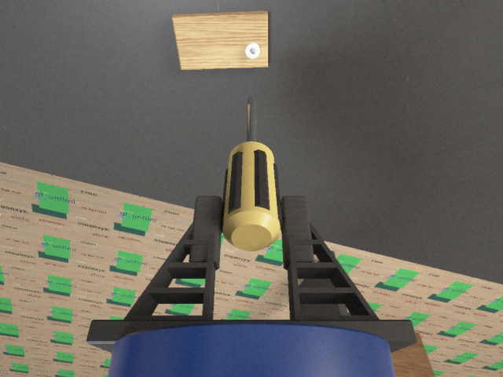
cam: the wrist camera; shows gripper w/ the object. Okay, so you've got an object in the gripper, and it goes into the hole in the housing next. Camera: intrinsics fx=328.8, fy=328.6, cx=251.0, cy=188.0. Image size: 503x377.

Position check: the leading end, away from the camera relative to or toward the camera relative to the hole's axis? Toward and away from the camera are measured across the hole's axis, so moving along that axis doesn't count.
Away
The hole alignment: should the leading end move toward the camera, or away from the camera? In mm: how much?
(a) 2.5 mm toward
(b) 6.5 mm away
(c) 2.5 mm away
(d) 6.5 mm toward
a
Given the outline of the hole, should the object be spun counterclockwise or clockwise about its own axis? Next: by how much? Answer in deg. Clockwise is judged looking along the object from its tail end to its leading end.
Hard to tell from this view: probably between 7 degrees clockwise and 30 degrees counterclockwise. I'd look again from closer, or from another side.
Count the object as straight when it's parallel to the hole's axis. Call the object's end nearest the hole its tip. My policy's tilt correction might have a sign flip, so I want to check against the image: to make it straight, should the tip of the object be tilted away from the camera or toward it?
The tip should be tilted toward the camera.
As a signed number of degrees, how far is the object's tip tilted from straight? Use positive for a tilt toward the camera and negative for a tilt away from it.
-2°
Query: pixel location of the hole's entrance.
(252, 51)
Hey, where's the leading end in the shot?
(251, 99)
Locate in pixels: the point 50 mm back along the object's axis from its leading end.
(251, 146)
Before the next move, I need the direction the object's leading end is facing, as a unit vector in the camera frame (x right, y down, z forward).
[0.00, -0.64, 0.77]
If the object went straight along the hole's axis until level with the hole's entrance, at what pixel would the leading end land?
(252, 54)
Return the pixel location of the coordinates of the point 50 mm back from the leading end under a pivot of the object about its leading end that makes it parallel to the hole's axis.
(250, 149)
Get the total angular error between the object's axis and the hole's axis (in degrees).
2 degrees
